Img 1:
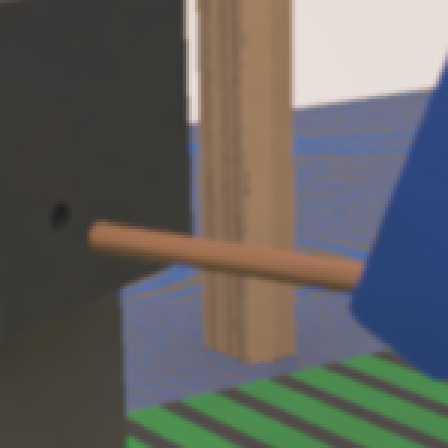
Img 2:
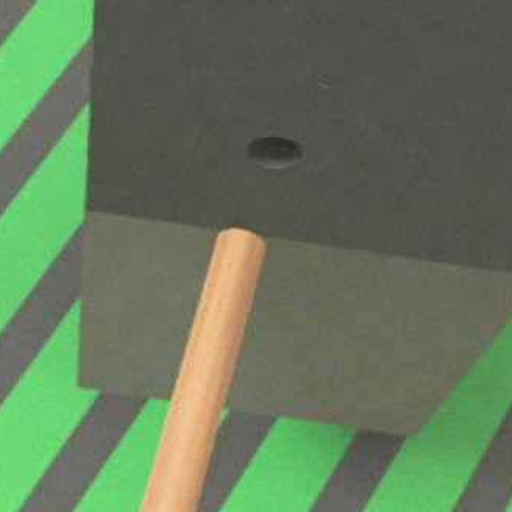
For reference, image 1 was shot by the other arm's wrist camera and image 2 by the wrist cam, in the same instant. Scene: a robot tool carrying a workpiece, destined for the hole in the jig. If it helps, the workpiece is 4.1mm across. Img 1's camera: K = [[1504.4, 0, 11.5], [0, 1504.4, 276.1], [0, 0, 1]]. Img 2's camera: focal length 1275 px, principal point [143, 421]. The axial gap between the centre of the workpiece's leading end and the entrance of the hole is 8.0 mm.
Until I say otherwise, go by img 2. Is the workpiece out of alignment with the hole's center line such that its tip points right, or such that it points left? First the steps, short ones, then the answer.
Tip at [241, 242]
20 mm back along its center line: [182, 458]
If it were straight, that would be at [215, 466]
The difference has a component of 34.1 px left
At about 12.76 px/mm, that's 34.1 / 12.76 = 2.7 mm
Its tail end leans asin(2.7 / 20) = 8° that way, so its tip points right
So: right
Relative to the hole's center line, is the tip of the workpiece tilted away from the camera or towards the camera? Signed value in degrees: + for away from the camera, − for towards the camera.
1
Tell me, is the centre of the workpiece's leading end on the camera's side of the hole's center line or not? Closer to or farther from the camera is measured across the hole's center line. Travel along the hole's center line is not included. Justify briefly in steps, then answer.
Img 2: tip at [241, 242], hole at [274, 152]
Img 1: tip at [99, 237], hole at [60, 218]
Let g be the gap along the axis, d the offset away from img 2's camera, and s the offset to the right in img 2
s ≈ -1.9 mm
In img 2 it looks 7.6 mm out along the axis: 0.84 g + 0.54 d + 0.01 s = 7.6
In img 1 it looks 2.1 mm across the axis (down is positive): 0.93 d - 0.36 s = 2.1
Solving: g = 8.1 mm, d = 1.5 mm
So: no
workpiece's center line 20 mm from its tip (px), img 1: [208, 254]
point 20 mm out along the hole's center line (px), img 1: [176, 231]
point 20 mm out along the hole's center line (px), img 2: [251, 368]
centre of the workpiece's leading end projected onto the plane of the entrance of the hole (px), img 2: [251, 160]
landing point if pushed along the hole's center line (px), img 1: [54, 232]
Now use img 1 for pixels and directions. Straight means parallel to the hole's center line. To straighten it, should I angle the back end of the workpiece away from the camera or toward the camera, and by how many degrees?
Away from the camera, 8 degrees
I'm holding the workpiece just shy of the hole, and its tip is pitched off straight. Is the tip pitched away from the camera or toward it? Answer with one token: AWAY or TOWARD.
AWAY
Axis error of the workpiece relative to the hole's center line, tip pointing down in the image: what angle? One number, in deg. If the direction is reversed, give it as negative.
-1
